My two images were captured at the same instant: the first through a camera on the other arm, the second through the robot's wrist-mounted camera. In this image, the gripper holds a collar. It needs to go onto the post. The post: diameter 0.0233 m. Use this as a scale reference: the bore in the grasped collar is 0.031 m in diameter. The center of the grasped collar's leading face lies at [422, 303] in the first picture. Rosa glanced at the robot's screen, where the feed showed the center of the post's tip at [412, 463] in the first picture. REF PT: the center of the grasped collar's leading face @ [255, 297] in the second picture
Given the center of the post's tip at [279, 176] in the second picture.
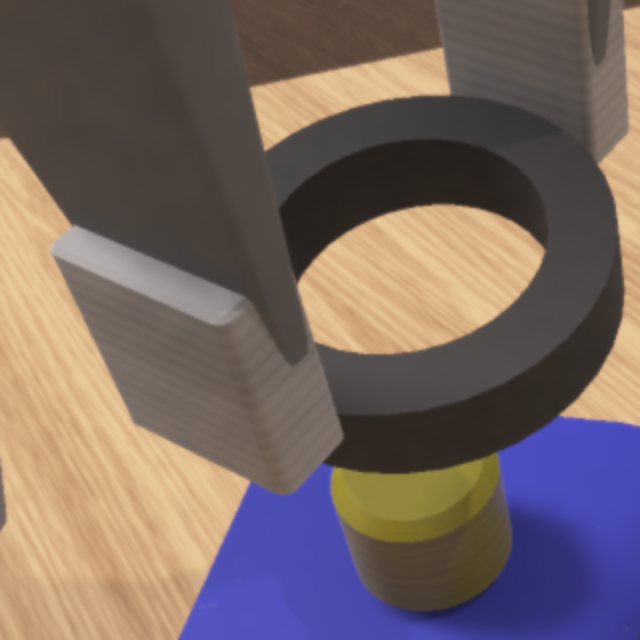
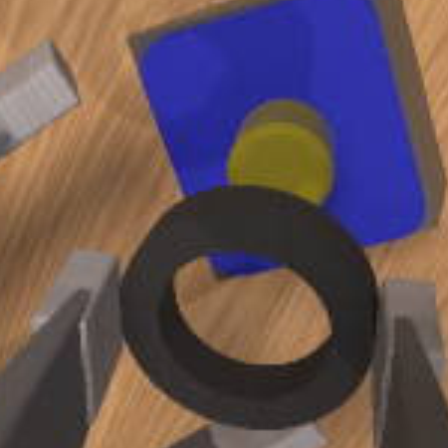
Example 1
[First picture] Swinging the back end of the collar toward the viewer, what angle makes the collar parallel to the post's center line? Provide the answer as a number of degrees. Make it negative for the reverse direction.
-6
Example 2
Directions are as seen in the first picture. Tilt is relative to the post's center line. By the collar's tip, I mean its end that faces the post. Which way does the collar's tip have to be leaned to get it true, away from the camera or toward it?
Toward
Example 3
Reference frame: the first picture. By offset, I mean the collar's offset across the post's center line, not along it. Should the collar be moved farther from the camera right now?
Yes
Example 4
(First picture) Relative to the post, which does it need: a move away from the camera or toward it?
away
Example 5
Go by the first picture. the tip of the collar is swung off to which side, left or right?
right
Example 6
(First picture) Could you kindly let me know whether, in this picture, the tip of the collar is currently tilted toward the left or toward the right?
The tip is tilted toward the right.
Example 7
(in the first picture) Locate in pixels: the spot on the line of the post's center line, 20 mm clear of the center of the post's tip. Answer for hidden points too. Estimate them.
[386, 362]
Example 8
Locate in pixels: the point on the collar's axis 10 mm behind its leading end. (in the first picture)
[405, 243]
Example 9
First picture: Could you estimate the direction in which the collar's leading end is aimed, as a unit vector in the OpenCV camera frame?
[0.07, 0.61, 0.79]
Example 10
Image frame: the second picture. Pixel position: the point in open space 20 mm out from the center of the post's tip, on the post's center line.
[271, 215]
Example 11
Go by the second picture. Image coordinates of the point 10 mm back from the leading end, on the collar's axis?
[243, 327]
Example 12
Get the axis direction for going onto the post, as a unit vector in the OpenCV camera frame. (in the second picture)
[-0.04, -0.45, 0.89]
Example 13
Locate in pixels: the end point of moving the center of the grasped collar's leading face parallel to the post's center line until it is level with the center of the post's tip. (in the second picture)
[271, 215]
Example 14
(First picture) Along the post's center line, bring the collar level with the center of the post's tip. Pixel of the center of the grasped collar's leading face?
[464, 495]
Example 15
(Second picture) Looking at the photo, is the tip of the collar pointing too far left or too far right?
It's pointing too far right.
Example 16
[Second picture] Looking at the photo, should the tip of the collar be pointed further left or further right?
It should be pointed further left.
